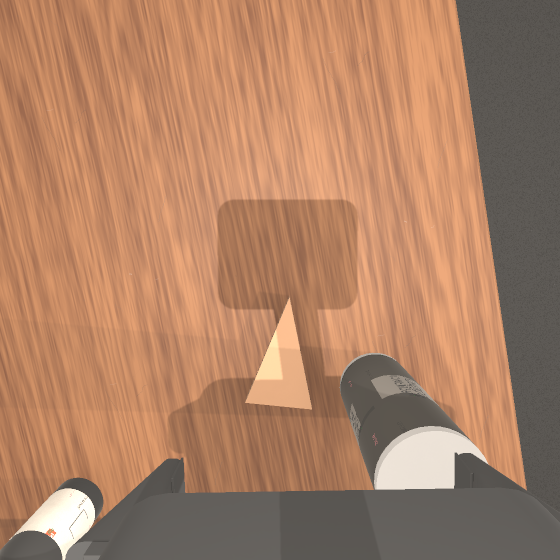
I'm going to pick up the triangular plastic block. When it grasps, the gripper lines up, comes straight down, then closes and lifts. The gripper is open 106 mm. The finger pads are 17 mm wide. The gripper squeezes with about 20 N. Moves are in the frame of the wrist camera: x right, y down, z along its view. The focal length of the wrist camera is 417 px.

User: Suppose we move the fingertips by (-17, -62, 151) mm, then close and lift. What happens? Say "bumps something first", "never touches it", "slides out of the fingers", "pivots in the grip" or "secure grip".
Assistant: secure grip

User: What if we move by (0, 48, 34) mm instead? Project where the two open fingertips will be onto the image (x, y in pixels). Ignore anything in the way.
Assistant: (201, 544) and (424, 541)

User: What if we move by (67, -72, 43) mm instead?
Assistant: (338, 292) and (553, 286)

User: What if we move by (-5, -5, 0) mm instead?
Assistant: (171, 465) and (441, 460)

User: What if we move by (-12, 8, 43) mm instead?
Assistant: (181, 452) and (394, 448)
